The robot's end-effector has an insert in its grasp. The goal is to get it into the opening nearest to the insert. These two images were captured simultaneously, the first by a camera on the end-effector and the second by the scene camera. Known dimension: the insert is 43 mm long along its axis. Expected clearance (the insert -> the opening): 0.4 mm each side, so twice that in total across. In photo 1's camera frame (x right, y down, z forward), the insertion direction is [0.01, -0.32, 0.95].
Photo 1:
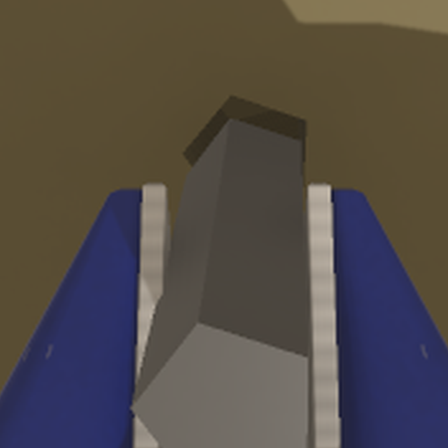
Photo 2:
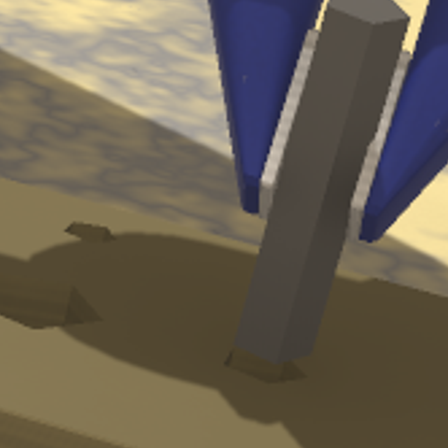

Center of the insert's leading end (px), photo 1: (249, 176)
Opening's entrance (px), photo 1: (250, 155)
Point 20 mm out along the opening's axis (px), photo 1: (249, 264)
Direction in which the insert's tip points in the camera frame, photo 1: [0.03, -0.21, 0.98]
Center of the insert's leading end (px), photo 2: (270, 343)
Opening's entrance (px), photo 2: (264, 365)
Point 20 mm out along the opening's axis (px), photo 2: (305, 211)
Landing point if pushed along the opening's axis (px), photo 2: (265, 363)
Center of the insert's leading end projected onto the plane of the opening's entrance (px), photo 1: (249, 163)

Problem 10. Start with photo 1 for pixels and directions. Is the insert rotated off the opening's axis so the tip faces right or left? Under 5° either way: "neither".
neither

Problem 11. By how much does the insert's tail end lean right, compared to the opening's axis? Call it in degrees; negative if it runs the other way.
-1.3

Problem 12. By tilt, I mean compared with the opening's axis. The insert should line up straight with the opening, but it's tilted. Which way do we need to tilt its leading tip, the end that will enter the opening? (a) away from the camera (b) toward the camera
b

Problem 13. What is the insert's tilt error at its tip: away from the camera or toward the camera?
The tip is off by 6.6° away from the camera.

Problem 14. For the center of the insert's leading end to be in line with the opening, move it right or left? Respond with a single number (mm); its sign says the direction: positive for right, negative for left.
0.0

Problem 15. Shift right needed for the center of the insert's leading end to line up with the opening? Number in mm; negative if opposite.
0.0

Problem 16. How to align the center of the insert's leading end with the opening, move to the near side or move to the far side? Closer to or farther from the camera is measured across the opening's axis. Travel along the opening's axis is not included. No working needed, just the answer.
Near side

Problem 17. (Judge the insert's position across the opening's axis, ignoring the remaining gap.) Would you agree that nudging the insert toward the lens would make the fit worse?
No

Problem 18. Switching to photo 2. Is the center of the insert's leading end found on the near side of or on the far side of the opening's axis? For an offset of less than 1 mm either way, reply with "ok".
ok
